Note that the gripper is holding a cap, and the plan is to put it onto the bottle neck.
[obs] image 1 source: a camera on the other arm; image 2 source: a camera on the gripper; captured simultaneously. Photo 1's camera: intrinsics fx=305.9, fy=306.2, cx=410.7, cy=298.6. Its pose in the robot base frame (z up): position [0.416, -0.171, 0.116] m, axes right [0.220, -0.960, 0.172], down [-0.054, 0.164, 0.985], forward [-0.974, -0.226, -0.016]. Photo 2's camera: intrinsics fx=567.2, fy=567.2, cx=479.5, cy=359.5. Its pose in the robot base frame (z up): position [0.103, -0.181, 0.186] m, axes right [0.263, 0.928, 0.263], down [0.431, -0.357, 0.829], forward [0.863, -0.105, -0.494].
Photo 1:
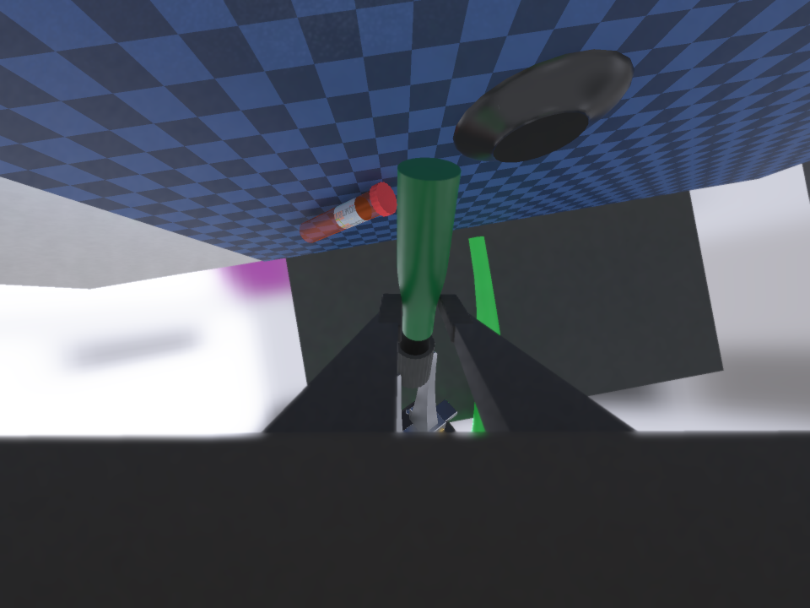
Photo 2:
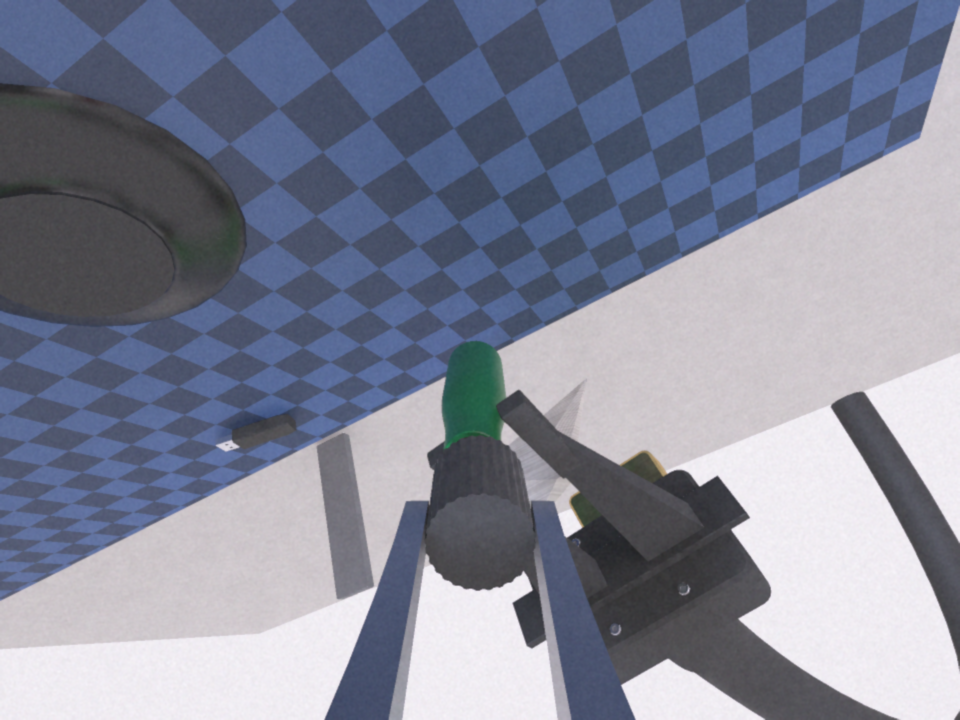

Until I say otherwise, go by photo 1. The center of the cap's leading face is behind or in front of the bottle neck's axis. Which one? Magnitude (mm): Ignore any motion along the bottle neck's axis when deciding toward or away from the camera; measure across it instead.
In front, 1.1 mm
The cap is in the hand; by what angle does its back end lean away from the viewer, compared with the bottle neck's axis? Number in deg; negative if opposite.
0
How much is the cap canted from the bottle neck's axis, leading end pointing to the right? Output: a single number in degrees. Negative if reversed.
1
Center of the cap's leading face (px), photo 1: (414, 342)
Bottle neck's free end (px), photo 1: (417, 329)
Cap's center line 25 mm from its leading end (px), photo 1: (412, 368)
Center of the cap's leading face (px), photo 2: (478, 476)
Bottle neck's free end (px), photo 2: (472, 459)
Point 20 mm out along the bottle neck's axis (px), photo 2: (471, 496)
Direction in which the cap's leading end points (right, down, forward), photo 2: [-0.02, -0.28, 0.96]
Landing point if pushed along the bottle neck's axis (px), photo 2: (478, 459)
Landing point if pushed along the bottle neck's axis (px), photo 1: (415, 330)
